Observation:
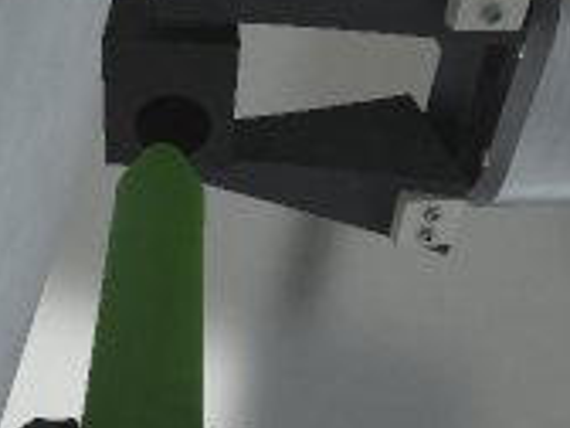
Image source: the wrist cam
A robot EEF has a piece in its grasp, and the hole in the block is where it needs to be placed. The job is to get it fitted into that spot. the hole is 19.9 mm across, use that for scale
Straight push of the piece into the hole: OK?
No. Swing the piece's back end 4.0° nearer to the camera, pivoting on its tip. Move the piece 1.7 mm to the right and 6.3 mm further from the camera. Then slide it straight in.
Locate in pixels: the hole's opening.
[172, 127]
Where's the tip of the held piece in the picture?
[162, 157]
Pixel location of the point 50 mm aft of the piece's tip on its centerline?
[147, 357]
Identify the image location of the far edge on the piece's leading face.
[161, 171]
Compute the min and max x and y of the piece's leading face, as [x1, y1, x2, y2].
[143, 142, 182, 172]
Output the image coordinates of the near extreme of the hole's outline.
[175, 95]
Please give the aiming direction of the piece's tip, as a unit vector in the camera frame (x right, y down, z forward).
[0.03, -0.58, 0.81]
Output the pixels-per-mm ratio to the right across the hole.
3.9
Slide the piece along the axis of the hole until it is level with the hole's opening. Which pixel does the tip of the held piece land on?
[167, 106]
